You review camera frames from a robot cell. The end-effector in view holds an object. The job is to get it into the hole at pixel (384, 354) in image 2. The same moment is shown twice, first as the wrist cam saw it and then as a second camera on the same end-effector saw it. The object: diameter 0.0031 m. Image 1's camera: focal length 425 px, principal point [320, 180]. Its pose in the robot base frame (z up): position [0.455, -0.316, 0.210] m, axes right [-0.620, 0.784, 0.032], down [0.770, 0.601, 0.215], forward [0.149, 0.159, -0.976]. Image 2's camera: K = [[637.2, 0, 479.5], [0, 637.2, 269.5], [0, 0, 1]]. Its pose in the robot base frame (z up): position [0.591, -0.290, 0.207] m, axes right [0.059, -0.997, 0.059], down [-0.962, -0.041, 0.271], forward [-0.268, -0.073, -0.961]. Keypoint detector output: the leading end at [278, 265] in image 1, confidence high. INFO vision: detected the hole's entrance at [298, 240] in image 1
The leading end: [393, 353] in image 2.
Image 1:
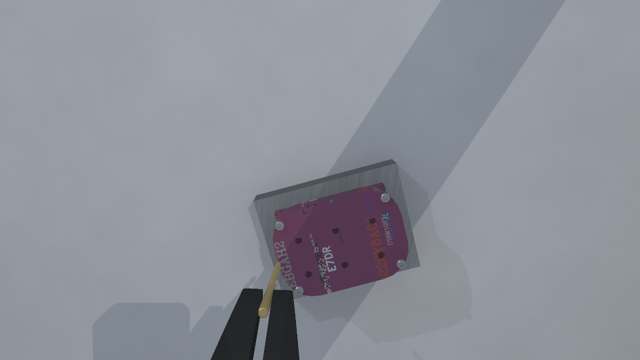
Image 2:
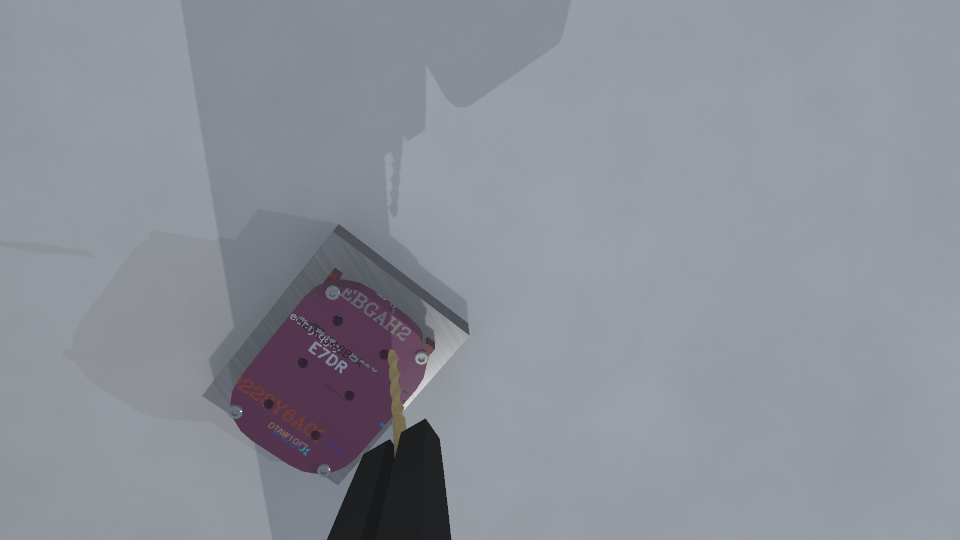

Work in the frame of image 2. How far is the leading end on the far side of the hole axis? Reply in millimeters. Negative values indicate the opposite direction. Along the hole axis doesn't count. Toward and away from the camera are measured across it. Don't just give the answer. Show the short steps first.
Image 2: leading end at [393, 353], hole at [384, 354]
Image 1: leading end at [278, 265], hole at [298, 240]
Let g be the gap along the axis, d the offset away from image 2's camera, and s the offset to the right in image 2
s ≈ 2.4 mm
In image 2 it looks -0.8 mm out along the axis: 0.4 g + 0.92 d - 0.01 s = -0.8
In image 1 it looks 10.6 mm out along the axis: 0.35 g - 0.67 d - 0.66 s = 10.6
Solving: g = 18.1 mm, d = -8.7 mm
Answer: -8.7

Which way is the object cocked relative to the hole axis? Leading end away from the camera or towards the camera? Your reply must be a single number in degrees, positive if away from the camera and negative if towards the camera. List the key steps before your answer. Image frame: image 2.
If it were straight, the object would be seen about 24° from end-on
It's seen about 30° from end-on
Its back end leans 30 - 24 = 6° away from the camera, so its leading end points towards the camera
Answer: -6

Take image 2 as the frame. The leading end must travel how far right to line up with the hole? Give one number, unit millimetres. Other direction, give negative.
-2.4

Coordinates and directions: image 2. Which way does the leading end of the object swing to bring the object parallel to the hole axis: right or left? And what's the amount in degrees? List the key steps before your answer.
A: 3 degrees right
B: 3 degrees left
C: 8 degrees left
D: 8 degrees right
Leading end at [393, 353]
30 mm back along its center line: [398, 418]
If it were straight, that would be at [383, 405]
The difference has a component of 17.4 px right
At about 4.36 px/mm, that's 17.4 / 4.36 = 4.0 mm
Its back end leans asin(4.0 / 30) = 8° that way, so its leading end points left
Answer: D
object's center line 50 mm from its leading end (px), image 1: [264, 307]
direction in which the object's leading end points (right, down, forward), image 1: [-0.01, -0.05, 1.00]
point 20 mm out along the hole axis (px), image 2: [377, 383]
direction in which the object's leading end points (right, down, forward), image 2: [-0.17, -0.38, 0.91]
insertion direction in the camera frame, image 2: [-0.06, -0.27, 0.96]
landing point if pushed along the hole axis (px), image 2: [397, 329]
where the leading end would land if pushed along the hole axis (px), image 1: [281, 249]

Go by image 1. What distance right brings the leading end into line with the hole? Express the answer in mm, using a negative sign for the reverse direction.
+7.6

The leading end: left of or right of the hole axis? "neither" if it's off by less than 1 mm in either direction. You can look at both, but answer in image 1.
left
